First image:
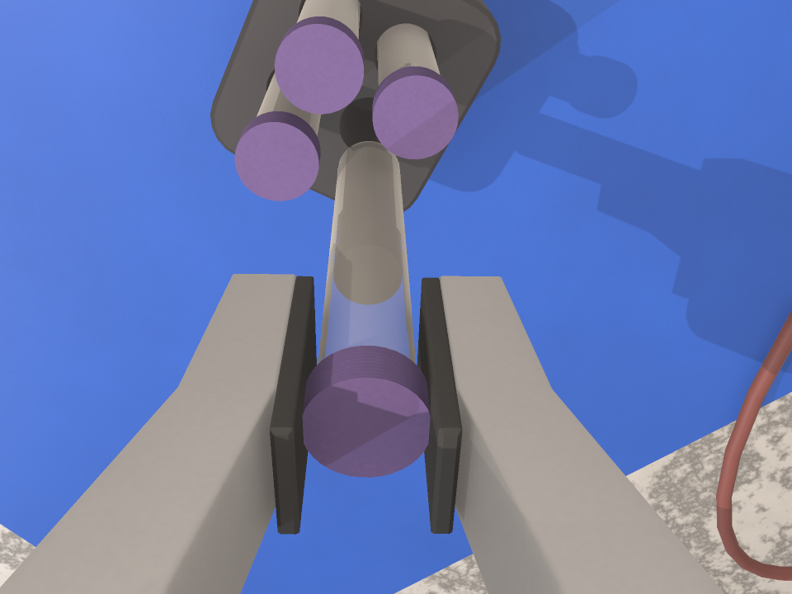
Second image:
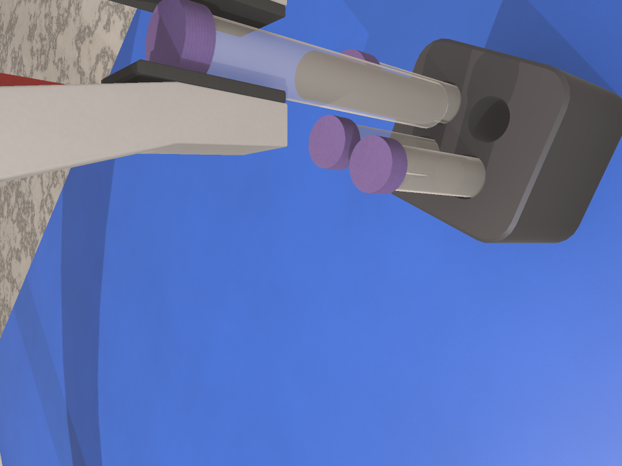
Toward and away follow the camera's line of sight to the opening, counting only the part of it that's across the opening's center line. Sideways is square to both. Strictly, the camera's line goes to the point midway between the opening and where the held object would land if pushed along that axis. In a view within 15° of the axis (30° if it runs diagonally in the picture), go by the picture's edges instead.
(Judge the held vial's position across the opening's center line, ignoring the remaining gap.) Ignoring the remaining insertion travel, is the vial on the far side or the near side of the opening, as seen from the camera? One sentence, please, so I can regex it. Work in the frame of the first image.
It is on the near side.

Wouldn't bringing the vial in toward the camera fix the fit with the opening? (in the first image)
No
